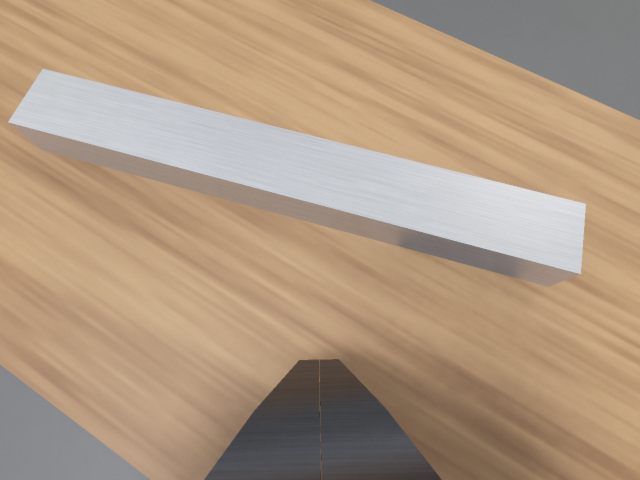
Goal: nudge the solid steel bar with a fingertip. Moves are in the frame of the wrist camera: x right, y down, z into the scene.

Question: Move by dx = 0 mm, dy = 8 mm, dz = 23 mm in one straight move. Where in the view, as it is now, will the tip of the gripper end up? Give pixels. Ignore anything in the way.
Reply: (319, 375)

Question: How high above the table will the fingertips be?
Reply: -12 mm

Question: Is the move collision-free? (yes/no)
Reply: no

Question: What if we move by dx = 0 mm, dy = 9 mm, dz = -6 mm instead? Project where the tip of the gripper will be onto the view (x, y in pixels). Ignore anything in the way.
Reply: (319, 406)
